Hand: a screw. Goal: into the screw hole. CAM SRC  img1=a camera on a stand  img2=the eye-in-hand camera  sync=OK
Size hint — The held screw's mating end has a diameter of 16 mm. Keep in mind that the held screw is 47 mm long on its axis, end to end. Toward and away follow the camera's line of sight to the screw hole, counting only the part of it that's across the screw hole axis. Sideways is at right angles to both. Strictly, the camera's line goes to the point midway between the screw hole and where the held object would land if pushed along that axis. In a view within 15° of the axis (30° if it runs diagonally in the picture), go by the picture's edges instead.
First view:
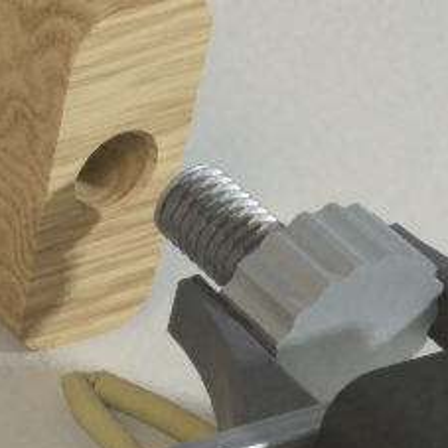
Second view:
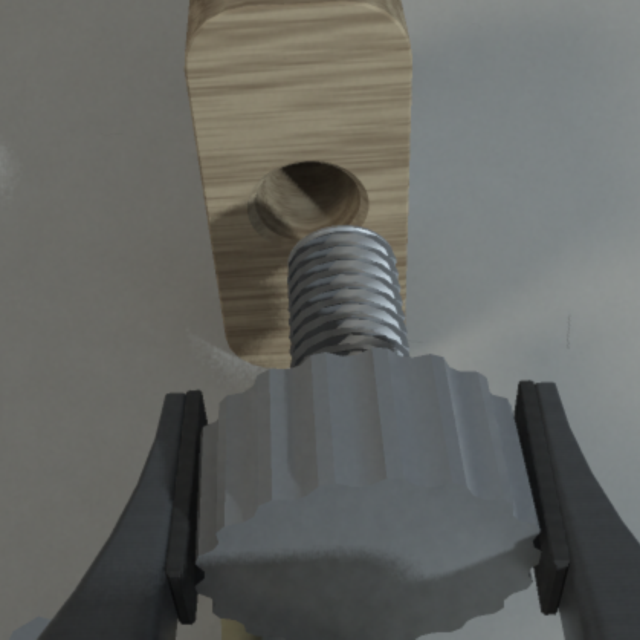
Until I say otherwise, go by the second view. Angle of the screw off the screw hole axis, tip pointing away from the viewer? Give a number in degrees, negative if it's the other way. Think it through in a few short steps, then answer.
Tip at [340, 261]
30 mm back along its center line: [357, 440]
If it were straight, that would be at [357, 436]
The difference has a component of 3.7 px away from the viewer
At about 4.82 px/mm, that's 3.7 / 4.82 = 0.8 mm
Its back end leans asin(0.8 / 30) = 2° that way, so its tip points toward the viewer
Answer: -2

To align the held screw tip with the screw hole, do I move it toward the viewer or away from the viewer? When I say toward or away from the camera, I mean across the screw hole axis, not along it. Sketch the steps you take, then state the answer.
The second view: tip at [340, 261], screw hole at [308, 207]
The first view: tip at [187, 197], screw hole at [115, 174]
Let g be the gap along the axis, d the offset away from the second view's camera, and s the offset to the right in the second view
s ≈ 4.3 mm
In the second view it looks 7.9 mm out along the axis: 0.67 g + 0.74 d - 0.01 s = 7.9
In the first view it looks -5.2 mm across the axis (down is positive): 0.71 d - 0.7 s = -5.2
Solving: g = 15.3 mm, d = -3.1 mm
Answer: away
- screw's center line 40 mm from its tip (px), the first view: [326, 322]
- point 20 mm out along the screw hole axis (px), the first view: [180, 231]
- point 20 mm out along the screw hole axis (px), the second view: [314, 302]
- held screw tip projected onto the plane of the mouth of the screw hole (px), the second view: [334, 190]
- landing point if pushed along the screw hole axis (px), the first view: [137, 155]
